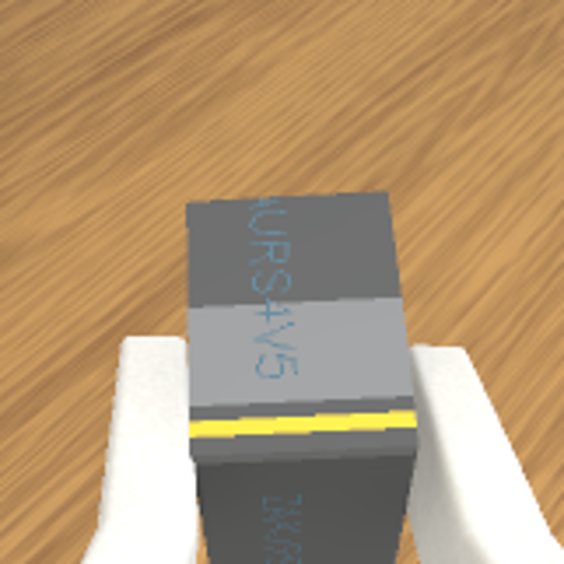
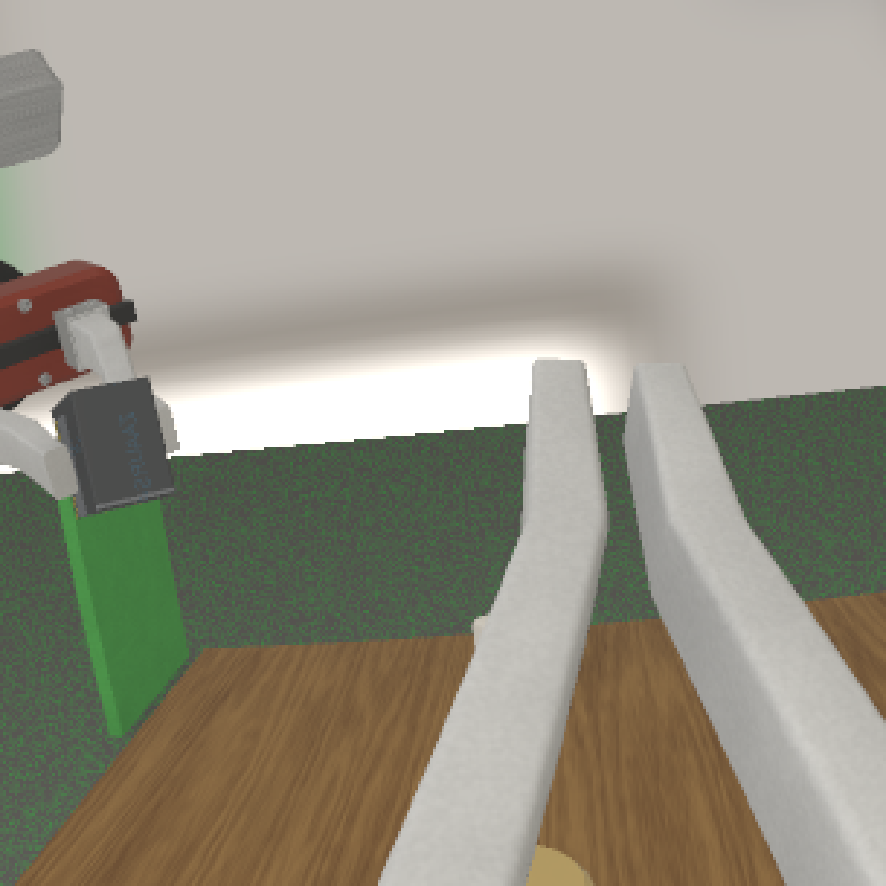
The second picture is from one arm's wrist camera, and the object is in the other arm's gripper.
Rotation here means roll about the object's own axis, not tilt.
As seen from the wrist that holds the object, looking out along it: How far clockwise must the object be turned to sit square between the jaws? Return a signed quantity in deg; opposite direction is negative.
9.2
